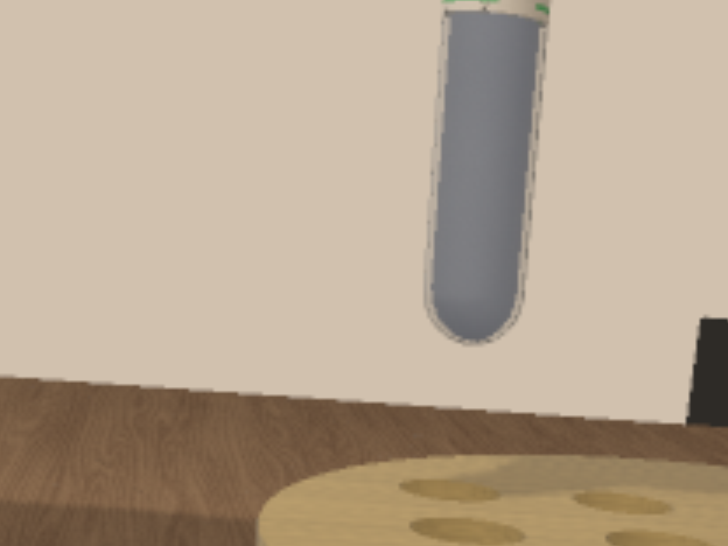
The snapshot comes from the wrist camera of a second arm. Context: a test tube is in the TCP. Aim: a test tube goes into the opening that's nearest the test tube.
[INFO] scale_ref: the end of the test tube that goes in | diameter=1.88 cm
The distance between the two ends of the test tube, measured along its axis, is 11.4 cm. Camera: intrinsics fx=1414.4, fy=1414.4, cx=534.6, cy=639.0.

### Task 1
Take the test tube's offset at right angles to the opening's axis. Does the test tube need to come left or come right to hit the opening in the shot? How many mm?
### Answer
Left, 1.3 mm
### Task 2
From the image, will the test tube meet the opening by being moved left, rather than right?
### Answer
Yes
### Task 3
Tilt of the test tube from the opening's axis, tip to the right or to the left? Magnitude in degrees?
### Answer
1° right
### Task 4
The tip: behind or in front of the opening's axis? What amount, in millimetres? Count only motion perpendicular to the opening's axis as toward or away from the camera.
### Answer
Hard to tell from this view: probably between 3.0 mm in front and 12.0 mm behind. A closer look or another angle would help.
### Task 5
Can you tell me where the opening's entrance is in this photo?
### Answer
[450, 490]
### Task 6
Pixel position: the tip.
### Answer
[469, 344]
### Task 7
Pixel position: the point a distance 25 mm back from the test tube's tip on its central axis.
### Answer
[480, 205]
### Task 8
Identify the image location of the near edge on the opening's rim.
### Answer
[449, 500]
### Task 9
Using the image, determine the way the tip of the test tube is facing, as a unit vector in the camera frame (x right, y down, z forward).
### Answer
[-0.09, 0.96, 0.27]
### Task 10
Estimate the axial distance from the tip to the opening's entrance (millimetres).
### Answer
27.8
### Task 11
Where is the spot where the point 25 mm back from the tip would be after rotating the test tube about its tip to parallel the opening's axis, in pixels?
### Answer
[482, 205]
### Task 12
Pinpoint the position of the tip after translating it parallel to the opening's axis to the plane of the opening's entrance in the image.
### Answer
[456, 489]
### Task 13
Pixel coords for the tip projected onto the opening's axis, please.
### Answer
[463, 344]
